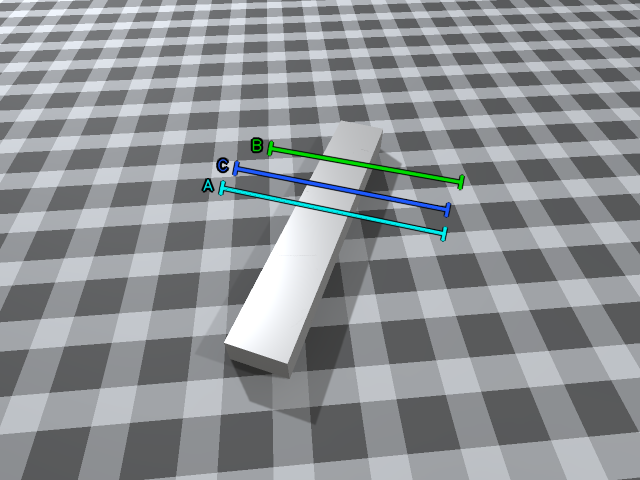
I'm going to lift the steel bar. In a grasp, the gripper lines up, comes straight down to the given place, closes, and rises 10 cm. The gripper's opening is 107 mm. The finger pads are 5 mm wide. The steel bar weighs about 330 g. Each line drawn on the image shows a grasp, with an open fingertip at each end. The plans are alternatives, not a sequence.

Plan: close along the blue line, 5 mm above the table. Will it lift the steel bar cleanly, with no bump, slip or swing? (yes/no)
yes

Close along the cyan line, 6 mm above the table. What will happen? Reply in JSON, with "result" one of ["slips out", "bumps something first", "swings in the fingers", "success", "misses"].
{"result": "success"}
